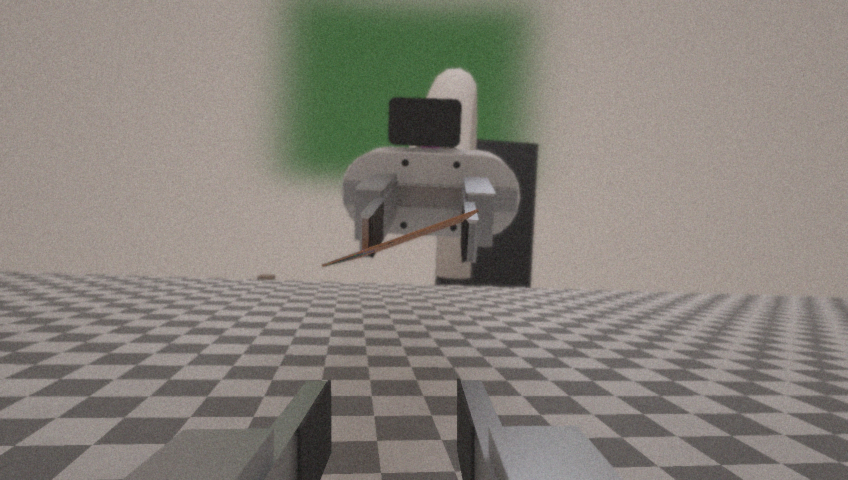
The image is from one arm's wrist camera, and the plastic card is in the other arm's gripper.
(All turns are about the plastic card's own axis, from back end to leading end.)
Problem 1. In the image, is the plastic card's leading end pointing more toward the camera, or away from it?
toward
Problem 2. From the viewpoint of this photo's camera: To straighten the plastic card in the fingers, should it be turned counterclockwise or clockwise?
clockwise
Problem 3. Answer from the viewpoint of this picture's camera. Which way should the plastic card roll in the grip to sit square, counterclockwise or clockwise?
clockwise
